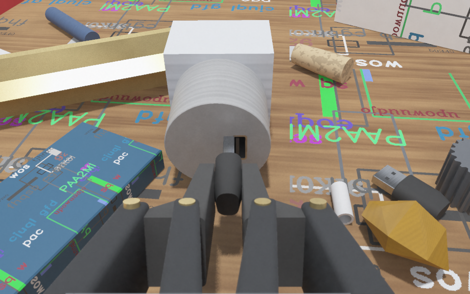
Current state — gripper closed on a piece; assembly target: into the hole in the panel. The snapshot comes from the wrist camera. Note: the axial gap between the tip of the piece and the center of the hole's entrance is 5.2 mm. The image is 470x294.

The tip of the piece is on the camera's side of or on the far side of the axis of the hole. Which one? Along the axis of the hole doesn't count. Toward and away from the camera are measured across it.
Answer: Camera's side
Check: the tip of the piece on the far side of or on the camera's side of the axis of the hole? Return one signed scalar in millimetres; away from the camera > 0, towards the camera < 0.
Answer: -4.8
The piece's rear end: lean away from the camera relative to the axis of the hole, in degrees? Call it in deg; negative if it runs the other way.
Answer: 0.0
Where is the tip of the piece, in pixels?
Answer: [229, 146]
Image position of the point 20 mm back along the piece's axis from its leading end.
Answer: [228, 179]
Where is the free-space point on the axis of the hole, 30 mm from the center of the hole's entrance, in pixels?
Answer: [240, 197]
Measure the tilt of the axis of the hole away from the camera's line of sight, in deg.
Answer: 40.3
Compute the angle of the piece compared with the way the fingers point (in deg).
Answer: 25.6
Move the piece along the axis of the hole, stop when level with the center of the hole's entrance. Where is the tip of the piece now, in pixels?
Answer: [229, 139]
